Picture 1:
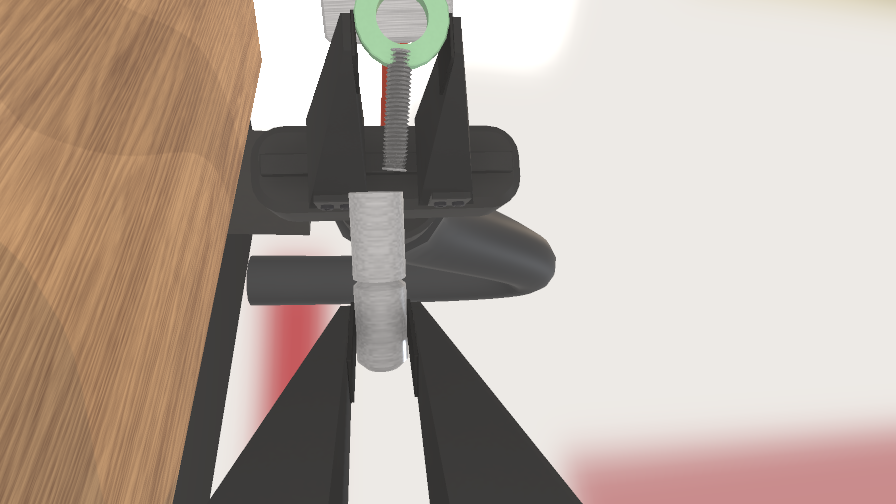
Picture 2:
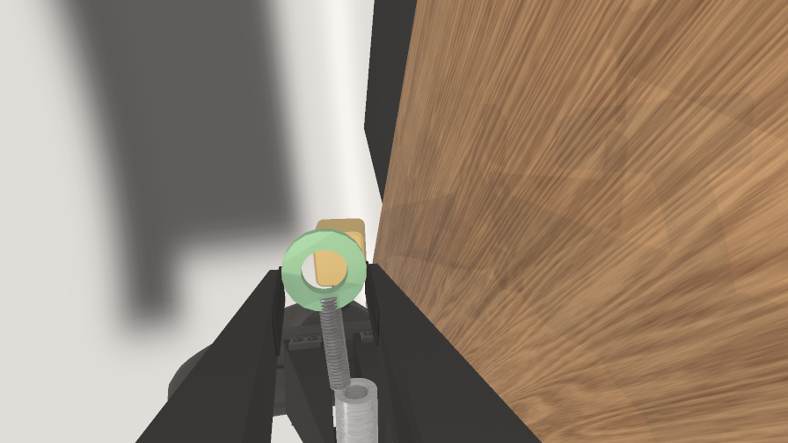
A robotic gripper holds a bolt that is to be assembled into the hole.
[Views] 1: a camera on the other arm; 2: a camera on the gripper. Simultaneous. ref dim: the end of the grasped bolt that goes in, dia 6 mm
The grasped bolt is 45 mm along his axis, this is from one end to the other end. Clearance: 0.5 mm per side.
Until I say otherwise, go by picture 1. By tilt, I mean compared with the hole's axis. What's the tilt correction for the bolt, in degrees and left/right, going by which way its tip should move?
5.0° right

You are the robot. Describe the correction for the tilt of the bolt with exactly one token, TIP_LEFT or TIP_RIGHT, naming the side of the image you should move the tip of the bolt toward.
TIP_RIGHT

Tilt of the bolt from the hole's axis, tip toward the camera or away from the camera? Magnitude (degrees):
Toward, 0.5°

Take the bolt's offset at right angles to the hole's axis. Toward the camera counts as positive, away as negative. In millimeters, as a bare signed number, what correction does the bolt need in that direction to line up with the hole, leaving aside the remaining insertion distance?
3.9

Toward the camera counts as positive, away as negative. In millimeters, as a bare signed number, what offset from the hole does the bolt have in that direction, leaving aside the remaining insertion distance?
-3.9

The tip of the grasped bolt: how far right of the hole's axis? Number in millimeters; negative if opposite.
4.4

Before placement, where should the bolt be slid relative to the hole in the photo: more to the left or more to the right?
It should be slid more to the left.
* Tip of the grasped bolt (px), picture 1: (394, 170)
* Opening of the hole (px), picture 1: (375, 192)
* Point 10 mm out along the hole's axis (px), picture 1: (374, 147)
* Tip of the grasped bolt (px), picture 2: (340, 384)
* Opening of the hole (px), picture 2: (356, 390)
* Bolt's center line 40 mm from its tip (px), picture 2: (321, 247)
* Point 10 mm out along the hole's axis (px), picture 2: (355, 359)
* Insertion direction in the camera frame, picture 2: [0.01, 0.98, 0.22]
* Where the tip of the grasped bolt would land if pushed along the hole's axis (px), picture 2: (341, 400)
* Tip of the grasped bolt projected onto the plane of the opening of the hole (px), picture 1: (394, 191)
